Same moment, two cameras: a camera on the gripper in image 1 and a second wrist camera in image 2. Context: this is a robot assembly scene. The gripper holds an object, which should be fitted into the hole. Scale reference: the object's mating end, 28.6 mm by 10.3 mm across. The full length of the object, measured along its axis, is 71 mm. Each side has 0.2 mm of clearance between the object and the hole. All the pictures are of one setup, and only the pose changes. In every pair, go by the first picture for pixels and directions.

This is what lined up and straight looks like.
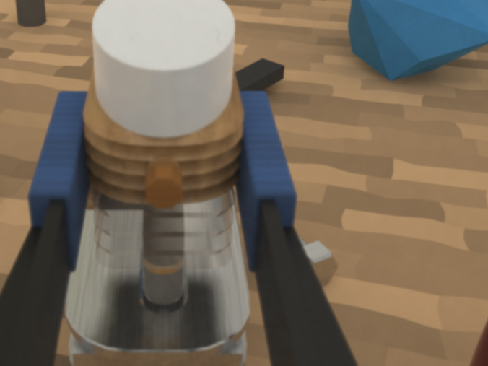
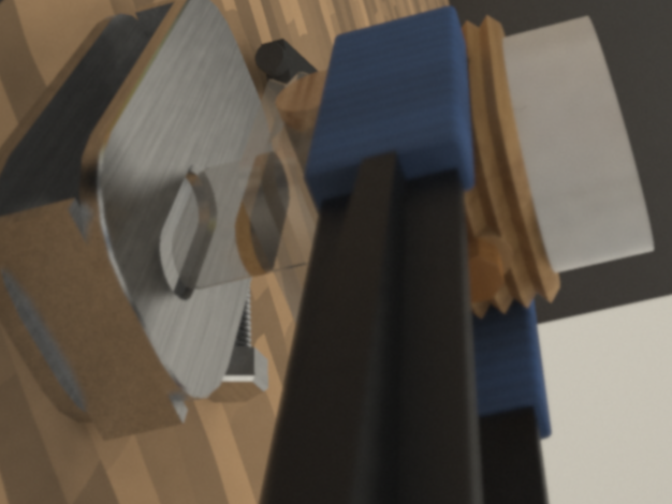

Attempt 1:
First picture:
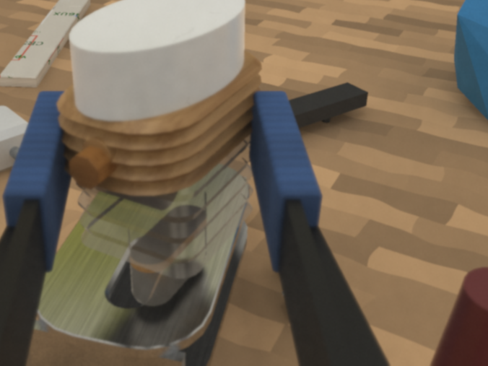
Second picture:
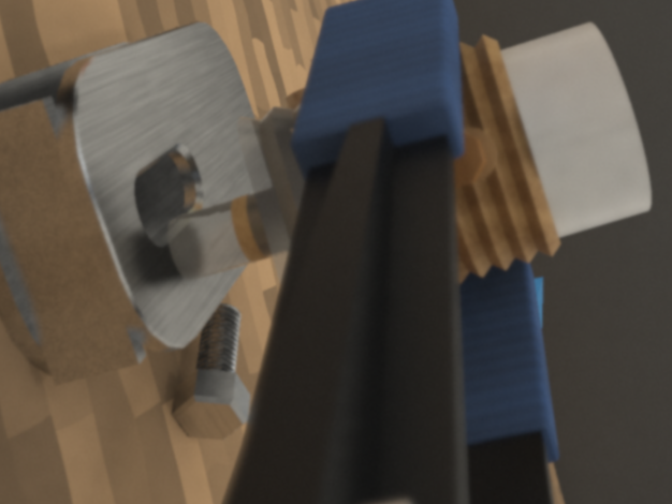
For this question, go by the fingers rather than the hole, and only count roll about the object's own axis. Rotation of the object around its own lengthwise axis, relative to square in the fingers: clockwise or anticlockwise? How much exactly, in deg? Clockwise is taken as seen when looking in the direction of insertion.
clockwise, 32 degrees
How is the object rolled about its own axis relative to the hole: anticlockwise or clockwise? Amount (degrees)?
clockwise, 15 degrees
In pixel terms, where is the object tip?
[170, 274]
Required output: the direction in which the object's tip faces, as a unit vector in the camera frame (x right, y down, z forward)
[0.03, 0.91, 0.41]
